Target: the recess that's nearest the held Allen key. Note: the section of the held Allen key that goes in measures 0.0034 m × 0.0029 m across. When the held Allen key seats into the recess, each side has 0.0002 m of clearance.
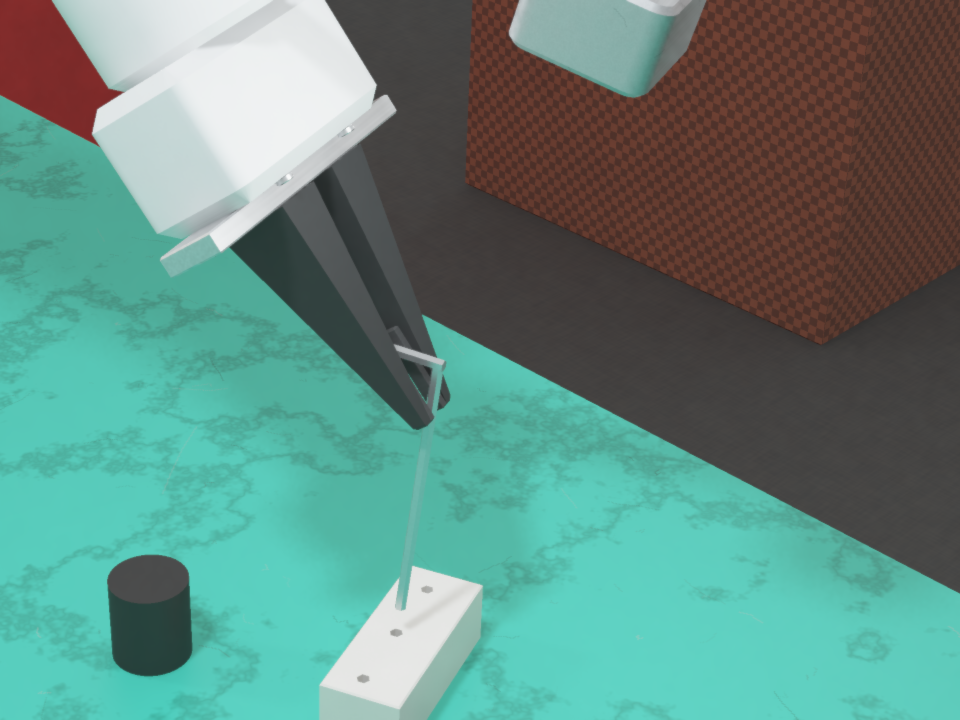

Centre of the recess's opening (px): x=396, y=632
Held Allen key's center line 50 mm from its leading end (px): x=424, y=455
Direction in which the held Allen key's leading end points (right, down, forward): [-0.15, 0.90, 0.41]
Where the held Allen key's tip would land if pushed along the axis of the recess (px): x=399, y=632
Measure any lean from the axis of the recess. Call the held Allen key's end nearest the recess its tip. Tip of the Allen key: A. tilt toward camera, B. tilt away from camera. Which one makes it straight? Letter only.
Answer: B
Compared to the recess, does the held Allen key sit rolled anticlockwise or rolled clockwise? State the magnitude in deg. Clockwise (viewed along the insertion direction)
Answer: Unclear from this view: somewhere between 20.0° clockwise and 12.0° anticlockwise. A closer look or another angle would help.
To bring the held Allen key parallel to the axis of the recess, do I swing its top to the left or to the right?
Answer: Left
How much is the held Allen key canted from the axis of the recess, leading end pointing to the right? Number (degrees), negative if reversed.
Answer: -6.4
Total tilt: 8.6°
